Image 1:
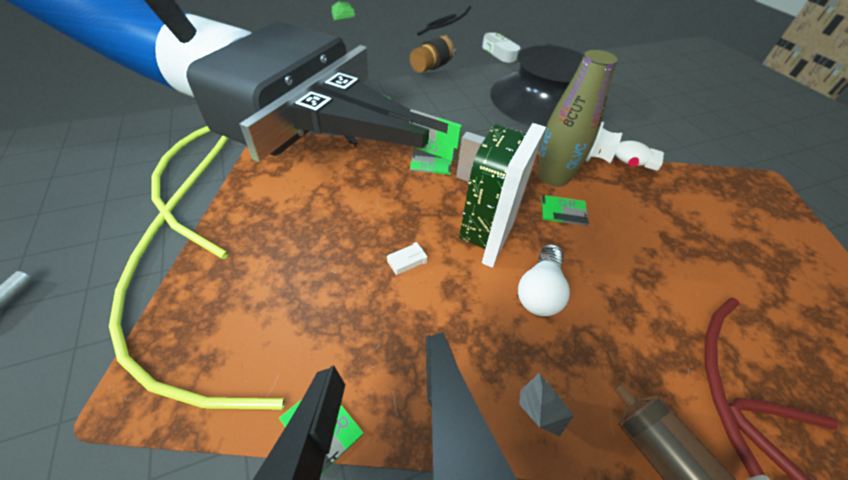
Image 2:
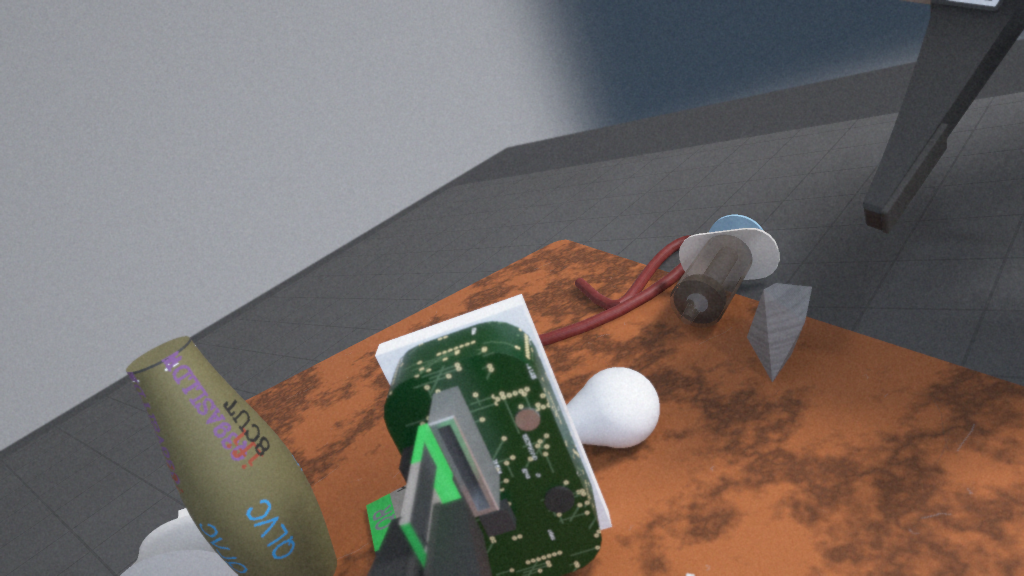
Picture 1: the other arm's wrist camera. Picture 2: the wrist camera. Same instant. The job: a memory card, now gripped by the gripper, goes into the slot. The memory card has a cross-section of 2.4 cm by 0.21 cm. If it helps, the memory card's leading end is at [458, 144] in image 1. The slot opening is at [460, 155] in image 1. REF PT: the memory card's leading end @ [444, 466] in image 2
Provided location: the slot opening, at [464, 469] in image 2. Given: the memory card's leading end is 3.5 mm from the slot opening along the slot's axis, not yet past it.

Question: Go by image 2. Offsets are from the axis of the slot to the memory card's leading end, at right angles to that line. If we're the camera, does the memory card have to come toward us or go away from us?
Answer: away from us
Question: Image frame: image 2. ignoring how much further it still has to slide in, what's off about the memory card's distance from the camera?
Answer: it's too close
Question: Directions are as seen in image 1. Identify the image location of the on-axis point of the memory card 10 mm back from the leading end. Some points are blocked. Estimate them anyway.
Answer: [442, 139]
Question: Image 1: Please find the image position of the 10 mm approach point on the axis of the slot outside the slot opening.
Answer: [445, 149]
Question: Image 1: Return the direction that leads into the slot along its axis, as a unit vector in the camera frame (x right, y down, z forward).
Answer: [0.89, 0.37, -0.26]
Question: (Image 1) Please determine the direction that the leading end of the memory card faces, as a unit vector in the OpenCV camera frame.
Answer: [0.89, 0.37, -0.26]
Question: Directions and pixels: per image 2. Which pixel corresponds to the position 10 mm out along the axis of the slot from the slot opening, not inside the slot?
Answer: [462, 496]
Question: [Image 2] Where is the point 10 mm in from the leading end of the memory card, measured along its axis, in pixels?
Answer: [440, 494]
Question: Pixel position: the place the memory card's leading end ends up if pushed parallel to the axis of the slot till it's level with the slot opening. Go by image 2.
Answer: [445, 457]
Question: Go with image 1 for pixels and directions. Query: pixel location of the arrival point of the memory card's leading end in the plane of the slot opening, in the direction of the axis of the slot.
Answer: [463, 146]
